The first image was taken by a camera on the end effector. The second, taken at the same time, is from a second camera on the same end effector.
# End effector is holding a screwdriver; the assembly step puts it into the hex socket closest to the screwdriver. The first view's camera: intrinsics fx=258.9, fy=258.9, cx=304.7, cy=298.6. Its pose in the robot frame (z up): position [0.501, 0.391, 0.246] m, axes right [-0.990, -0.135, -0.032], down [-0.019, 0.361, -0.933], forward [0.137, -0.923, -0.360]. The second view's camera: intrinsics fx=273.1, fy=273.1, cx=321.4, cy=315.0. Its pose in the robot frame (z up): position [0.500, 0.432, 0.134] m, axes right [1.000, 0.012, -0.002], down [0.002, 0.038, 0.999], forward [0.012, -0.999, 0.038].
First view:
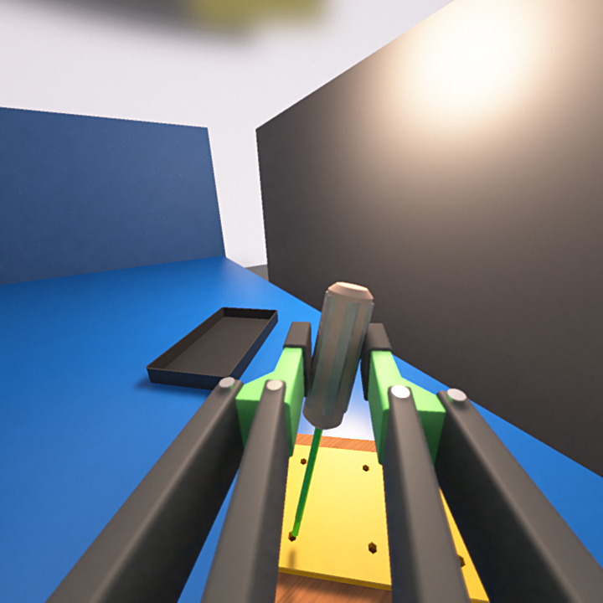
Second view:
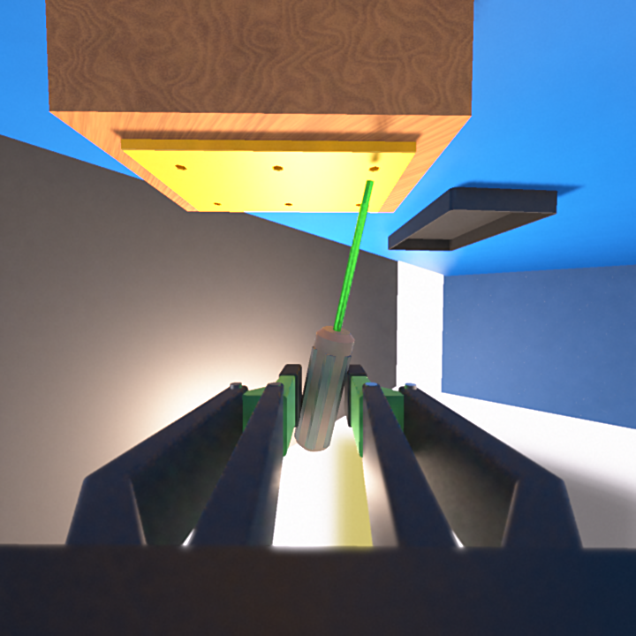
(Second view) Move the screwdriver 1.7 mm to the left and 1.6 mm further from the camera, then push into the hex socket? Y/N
No. That move goes the wrong way. Tilt the screwdriver's back end 13° to the right and 8° nearer to the camera, pivoting on its tip. Move the screwdriver 1.7 mm to the right and 1.6 mm further from the camera. Then guide it straight in.
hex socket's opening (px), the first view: (292, 536)
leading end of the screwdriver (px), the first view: (294, 533)
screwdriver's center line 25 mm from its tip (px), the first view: (303, 495)
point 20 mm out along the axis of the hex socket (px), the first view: (290, 513)
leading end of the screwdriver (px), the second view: (370, 180)
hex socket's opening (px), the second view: (374, 169)
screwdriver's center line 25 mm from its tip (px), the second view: (357, 237)
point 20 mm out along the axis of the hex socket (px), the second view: (373, 214)
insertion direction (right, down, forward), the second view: [0.00, -1.00, -0.04]
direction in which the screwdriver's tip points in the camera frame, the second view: [0.20, -0.96, -0.22]
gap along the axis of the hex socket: 5.7 mm
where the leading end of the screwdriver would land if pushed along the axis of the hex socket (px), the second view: (370, 167)
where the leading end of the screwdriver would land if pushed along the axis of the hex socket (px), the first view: (295, 539)

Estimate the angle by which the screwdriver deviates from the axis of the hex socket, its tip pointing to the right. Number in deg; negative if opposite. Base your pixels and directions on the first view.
-14
